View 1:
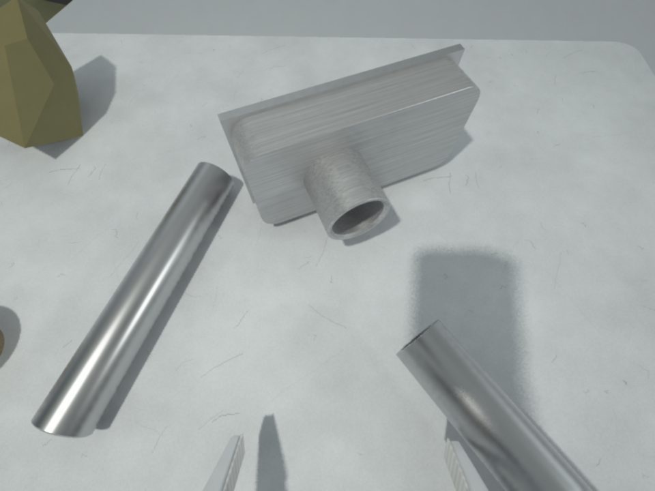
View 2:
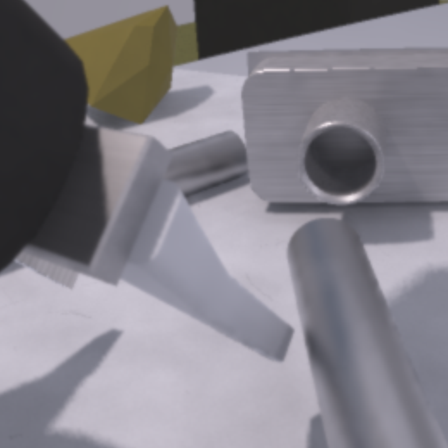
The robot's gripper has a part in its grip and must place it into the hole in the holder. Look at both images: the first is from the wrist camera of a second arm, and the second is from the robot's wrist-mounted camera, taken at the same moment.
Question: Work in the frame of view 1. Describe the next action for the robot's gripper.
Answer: Swing the part's rear end 13° to the left and 5° nearer to the camera, pivoting on its tip. Move the part 0.0014 m to the right and 0.0049 m nearer to the camera. Then slide it straight in.
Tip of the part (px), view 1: x=417, y=336
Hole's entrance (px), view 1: x=359, y=221
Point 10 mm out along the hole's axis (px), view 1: x=369, y=240
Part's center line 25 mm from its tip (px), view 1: x=466, y=395
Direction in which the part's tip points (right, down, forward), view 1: [-0.60, -0.73, 0.33]
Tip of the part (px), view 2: x=324, y=252
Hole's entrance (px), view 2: x=339, y=164
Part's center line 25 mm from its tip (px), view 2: x=339, y=299
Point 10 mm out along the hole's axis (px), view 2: x=337, y=176
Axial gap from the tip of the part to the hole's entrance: 0.0519 m
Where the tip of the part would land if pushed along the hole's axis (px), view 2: x=340, y=178
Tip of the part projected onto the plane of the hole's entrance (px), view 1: x=358, y=226
